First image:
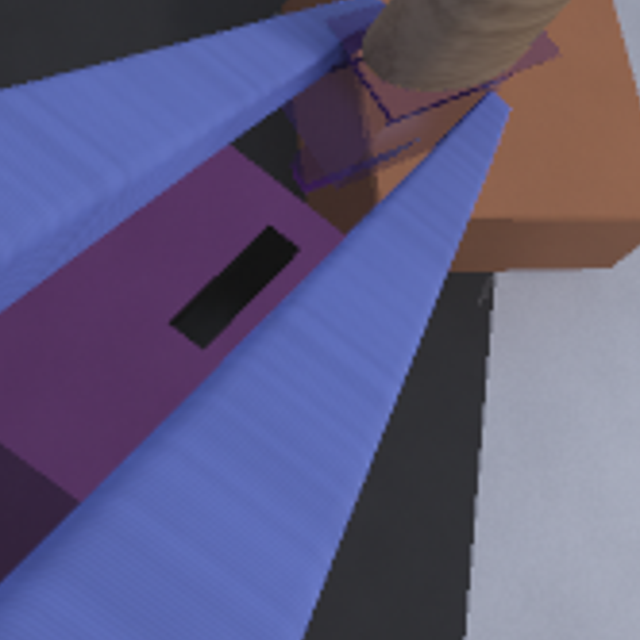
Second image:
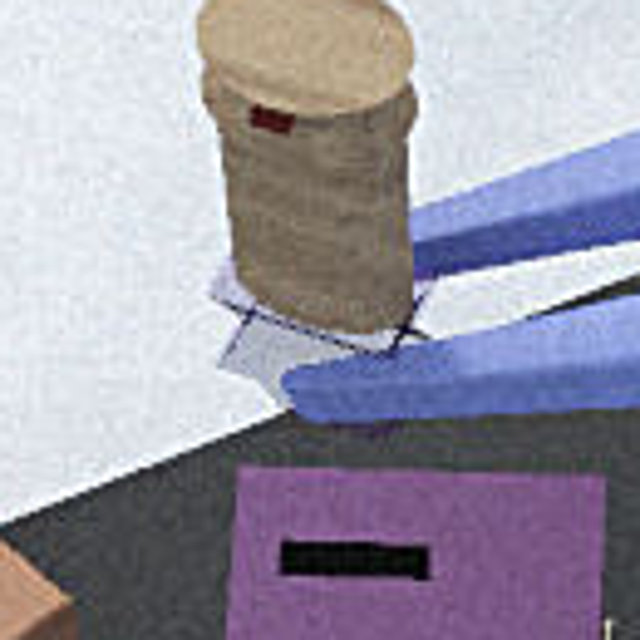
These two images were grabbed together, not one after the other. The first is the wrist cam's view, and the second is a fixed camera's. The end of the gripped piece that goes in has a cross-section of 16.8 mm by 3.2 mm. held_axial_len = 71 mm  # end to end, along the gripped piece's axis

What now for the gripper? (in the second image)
Turn the gripped piece 20 deg counterclockwise, as seen from its tail end. Shift the gripped piece 1.1 mm right and 1.1 mm towards the camera. Then guide it straight in.
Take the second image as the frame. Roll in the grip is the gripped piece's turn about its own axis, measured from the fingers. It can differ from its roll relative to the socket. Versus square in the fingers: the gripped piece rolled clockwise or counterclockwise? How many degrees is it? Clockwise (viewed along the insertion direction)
clockwise, 20 deg
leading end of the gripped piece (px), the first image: x=345, y=167
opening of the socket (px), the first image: x=237, y=284
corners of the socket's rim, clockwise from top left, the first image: x=167, y=323, x=269, y=224, x=301, y=249, x=203, y=350
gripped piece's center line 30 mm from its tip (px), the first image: x=463, y=23
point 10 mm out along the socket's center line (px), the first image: x=269, y=245
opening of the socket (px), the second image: x=354, y=559
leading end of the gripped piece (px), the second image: x=334, y=421
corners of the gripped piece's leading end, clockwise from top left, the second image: x=290, y=397, x=386, y=429, x=378, y=444, x=282, y=412
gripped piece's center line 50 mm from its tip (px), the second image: x=314, y=161
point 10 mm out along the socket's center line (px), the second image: x=351, y=514
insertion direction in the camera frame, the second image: [-0.04, 0.51, 0.86]
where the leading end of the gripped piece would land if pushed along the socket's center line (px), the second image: x=345, y=553
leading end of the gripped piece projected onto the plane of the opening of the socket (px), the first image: x=250, y=282
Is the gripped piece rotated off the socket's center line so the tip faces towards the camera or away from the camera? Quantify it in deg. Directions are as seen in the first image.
0 deg
